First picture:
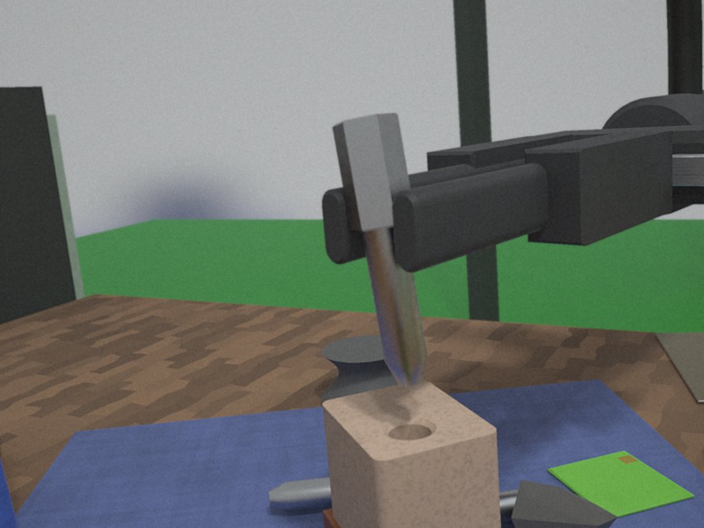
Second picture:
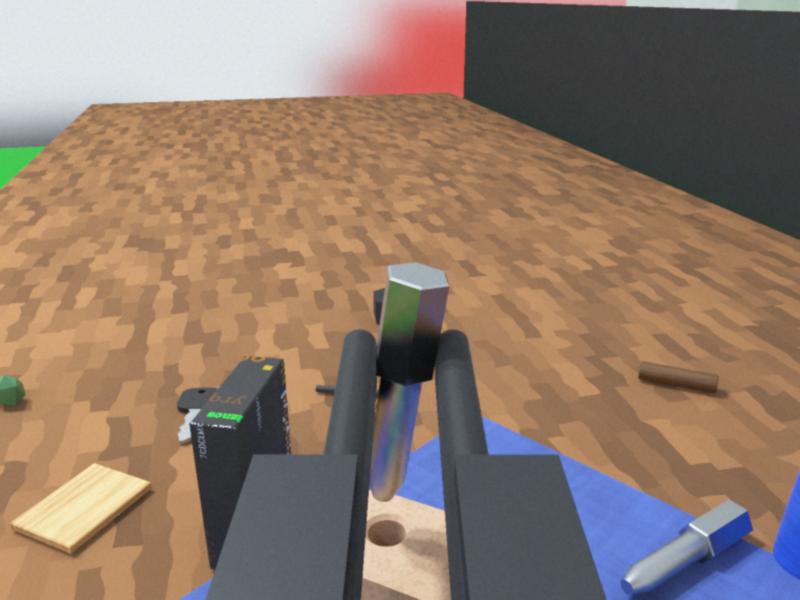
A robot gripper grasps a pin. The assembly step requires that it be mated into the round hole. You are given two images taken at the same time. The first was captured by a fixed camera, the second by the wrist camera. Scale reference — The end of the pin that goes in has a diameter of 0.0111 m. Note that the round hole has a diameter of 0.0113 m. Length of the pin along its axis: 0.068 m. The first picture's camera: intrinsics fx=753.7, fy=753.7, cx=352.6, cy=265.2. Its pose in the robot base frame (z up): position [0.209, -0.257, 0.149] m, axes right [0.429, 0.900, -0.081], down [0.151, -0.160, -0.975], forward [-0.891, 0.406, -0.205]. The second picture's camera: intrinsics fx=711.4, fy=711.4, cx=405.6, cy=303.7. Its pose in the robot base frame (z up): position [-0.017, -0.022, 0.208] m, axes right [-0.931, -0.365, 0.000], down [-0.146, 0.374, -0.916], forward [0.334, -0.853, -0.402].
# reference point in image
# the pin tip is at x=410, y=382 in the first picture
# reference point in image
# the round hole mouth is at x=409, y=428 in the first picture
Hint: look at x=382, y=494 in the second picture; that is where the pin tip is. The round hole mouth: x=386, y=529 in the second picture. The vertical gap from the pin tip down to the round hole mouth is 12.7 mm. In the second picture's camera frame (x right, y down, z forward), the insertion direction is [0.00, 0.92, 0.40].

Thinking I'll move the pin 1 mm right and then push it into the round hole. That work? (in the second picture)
Not yet. Tilt the pin's top 8° left, pivoting on its bottom. Then make that move, and guide it straight in.
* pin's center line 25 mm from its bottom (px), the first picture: x=393, y=287
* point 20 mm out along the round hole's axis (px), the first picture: x=404, y=355
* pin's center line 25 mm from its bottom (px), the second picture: x=394, y=420
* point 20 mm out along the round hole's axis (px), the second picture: x=385, y=472
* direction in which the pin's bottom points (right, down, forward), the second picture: [-0.14, 0.90, 0.41]
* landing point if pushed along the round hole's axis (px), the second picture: x=383, y=530
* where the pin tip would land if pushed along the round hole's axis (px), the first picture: x=413, y=428

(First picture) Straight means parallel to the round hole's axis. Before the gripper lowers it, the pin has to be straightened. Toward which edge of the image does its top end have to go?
Right

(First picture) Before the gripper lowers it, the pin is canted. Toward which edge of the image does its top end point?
Left
